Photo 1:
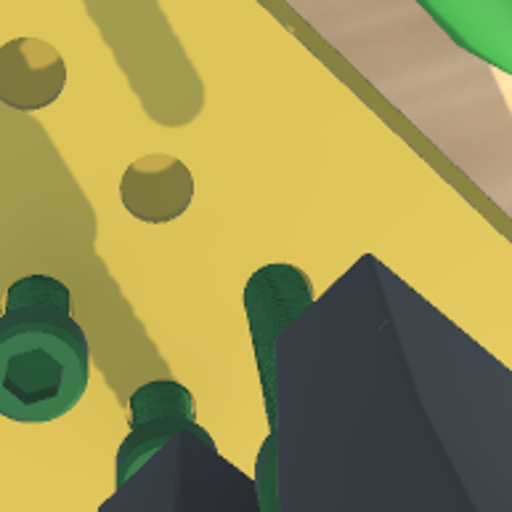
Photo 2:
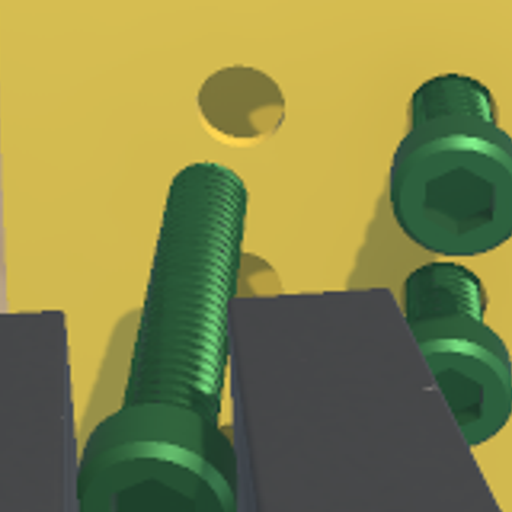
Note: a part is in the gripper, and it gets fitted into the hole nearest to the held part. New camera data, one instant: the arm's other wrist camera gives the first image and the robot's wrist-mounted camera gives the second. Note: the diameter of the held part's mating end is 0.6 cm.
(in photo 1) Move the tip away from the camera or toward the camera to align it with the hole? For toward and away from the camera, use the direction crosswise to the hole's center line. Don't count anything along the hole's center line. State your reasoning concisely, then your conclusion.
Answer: Photo 1: tip at (275, 293), hole at (278, 296)
Photo 2: tip at (208, 195), hole at (240, 106)
Let g be the gap along the axis, d the offset away from photo 1's camera, and s the offset to the right in photo 1
s ≈ -0.2 mm
In photo 1 it looks -0.3 mm out along the axis: 0.42 g + 0.91 d = -0.3
In photo 2 it looks 6.8 mm out along the axis: 0.43 g - 0.84 d - 0.33 s = 6.8
Solving: g = 7.9 mm, d = -4.0 mm
Answer: away
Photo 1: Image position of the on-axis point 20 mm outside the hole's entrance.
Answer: (308, 395)
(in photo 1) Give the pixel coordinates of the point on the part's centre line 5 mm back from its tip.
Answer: (281, 315)
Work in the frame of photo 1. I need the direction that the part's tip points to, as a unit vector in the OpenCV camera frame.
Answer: [-0.11, -0.23, 0.97]
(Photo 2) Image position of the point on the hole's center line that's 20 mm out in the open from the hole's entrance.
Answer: (219, 235)
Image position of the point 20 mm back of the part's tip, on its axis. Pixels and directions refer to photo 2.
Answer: (180, 353)
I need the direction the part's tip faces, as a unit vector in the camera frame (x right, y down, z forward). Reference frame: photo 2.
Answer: [0.13, -0.38, 0.92]
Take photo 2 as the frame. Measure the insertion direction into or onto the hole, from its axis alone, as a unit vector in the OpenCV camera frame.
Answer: [0.13, -0.35, 0.93]
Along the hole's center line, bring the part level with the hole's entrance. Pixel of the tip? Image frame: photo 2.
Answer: (216, 147)
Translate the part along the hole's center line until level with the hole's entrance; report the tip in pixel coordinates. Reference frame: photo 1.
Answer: (265, 259)
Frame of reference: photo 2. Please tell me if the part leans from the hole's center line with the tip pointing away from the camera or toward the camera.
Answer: toward
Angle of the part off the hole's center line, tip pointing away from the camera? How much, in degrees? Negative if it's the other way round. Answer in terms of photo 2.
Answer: -2
